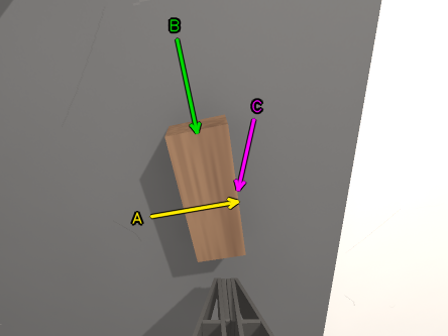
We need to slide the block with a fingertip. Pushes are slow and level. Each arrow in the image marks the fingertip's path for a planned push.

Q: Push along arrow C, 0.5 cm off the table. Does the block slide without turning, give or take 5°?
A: Yes
